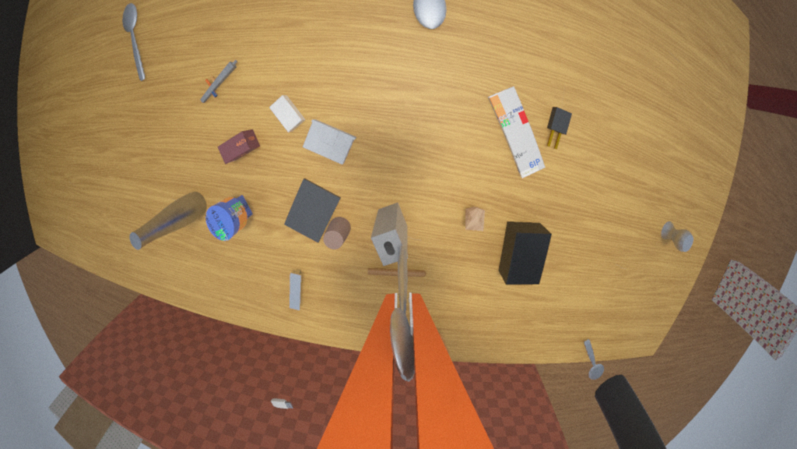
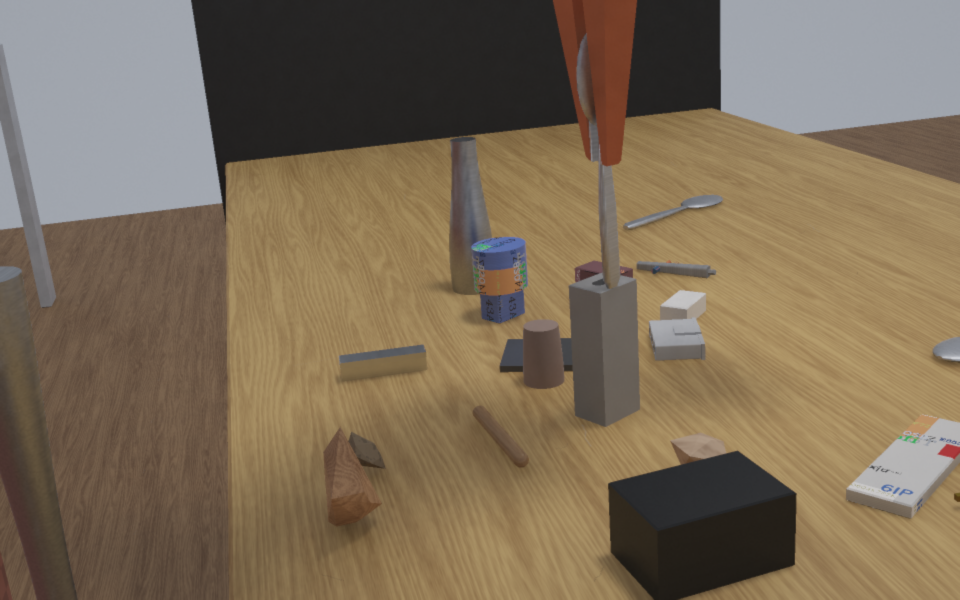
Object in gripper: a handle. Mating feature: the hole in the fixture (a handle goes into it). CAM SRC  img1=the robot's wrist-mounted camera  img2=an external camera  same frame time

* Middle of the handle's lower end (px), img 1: [402, 248]
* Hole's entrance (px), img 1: [389, 248]
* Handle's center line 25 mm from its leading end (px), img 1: [402, 267]
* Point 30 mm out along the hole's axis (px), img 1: [387, 269]
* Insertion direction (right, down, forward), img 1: [0.01, -0.37, 0.93]
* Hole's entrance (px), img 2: [602, 281]
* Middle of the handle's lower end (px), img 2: [612, 286]
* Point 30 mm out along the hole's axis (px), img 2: [600, 217]
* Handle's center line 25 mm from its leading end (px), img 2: [608, 233]
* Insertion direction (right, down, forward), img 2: [0.07, 0.94, 0.32]
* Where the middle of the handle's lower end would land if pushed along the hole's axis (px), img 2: [612, 287]
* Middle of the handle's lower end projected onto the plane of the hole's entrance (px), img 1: [402, 248]

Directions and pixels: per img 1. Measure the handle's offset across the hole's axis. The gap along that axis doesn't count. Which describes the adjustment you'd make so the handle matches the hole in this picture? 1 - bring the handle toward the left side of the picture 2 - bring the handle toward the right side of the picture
1

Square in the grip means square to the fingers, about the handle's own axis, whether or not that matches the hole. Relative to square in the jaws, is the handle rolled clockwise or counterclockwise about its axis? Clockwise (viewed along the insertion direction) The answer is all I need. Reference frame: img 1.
Counterclockwise

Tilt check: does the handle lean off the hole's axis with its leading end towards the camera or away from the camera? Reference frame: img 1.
Towards

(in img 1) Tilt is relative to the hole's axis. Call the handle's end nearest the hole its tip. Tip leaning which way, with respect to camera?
Toward the camera.

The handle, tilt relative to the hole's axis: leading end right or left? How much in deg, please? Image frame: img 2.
1° right
